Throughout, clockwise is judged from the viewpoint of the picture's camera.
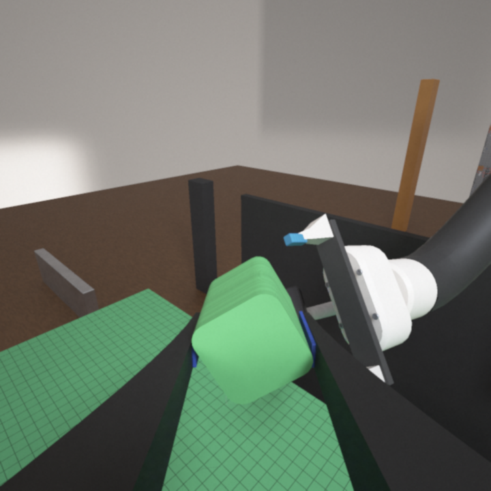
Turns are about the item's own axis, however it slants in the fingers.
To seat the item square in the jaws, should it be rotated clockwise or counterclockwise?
clockwise
